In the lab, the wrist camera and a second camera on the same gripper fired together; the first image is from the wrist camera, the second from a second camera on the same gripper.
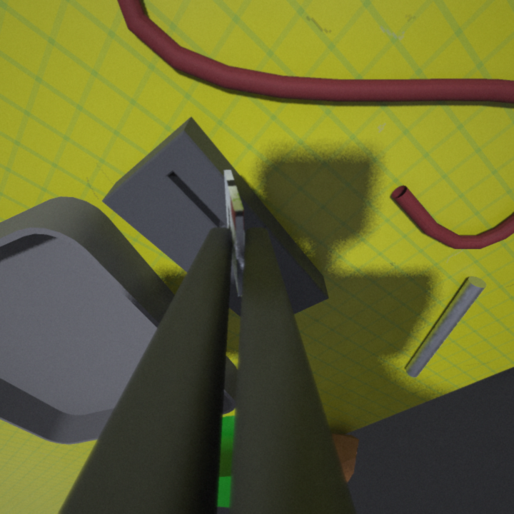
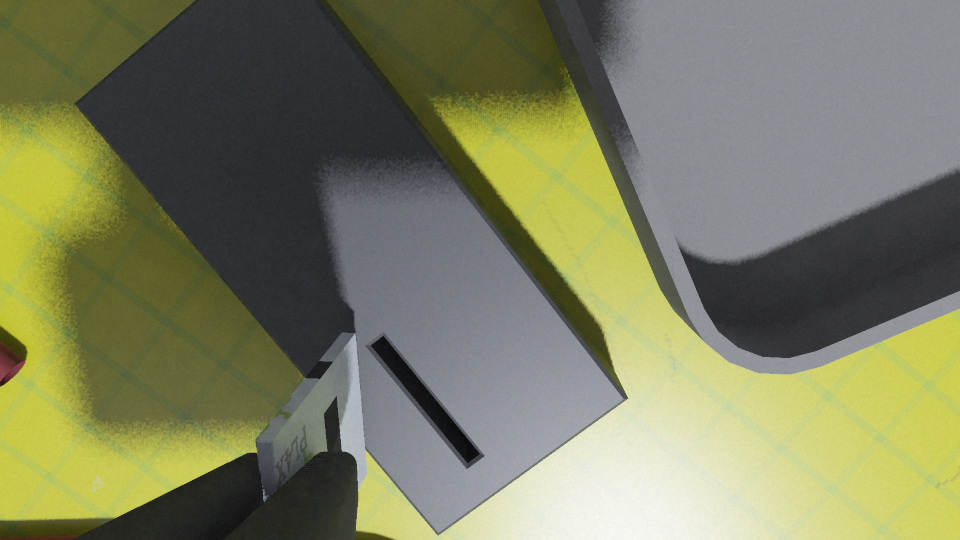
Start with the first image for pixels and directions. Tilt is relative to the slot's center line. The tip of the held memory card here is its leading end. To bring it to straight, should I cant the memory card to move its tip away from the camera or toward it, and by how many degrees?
Tip toward the camera, 10°
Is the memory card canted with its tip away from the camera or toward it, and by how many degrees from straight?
Tip away from the camera, 10°
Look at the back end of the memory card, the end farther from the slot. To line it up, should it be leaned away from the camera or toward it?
Away
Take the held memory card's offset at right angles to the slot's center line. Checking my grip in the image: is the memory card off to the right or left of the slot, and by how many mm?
Right, 10.4 mm
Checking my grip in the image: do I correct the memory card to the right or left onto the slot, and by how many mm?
Left, 10.4 mm
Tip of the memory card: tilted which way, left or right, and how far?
6° to the left
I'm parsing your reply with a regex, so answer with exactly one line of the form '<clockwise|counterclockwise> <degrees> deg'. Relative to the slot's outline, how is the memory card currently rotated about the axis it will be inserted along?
clockwise 37 deg
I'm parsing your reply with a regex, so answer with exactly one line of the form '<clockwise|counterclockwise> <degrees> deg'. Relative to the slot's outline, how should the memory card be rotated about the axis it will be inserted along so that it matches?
counterclockwise 37 deg
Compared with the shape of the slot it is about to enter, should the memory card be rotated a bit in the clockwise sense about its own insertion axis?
No
